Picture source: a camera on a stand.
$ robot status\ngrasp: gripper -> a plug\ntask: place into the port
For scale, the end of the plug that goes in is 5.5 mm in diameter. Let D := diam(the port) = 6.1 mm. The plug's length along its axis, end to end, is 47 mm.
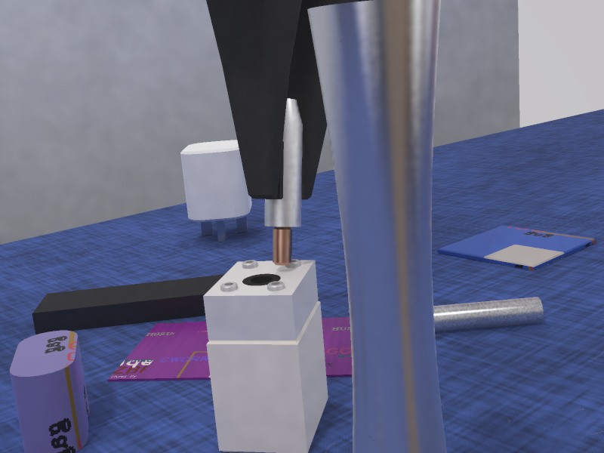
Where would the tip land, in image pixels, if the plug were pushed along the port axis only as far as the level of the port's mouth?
[282, 271]

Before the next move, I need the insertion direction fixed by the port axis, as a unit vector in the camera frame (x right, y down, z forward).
[0.08, 0.97, 0.23]

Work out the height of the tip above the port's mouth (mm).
2.0 mm

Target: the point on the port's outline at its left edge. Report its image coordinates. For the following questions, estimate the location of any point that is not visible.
[250, 280]

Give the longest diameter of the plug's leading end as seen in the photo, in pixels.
13 px

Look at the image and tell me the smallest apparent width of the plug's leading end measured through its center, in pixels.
1 px

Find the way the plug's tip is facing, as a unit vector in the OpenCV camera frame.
[-0.02, 1.00, 0.03]

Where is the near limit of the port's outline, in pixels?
[261, 283]

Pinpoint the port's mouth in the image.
[261, 279]

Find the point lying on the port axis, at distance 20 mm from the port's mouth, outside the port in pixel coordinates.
[254, 209]

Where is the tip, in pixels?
[282, 264]

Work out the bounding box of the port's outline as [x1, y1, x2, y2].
[250, 276, 272, 283]

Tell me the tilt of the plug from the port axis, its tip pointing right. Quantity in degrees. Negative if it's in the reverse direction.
-6

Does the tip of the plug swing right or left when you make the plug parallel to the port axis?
right

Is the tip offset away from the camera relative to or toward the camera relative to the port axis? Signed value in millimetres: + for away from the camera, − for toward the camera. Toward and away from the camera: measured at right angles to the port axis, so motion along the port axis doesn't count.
6.0

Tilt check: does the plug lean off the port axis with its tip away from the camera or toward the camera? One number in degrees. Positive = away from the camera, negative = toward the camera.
-11

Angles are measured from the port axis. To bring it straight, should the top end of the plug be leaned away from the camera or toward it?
Lean it 11 degrees toward the camera.

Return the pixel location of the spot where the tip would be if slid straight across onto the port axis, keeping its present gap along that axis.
[260, 272]

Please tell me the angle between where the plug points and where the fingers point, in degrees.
0°

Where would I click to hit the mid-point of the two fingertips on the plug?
[281, 199]

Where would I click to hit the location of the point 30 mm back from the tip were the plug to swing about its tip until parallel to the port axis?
[272, 160]
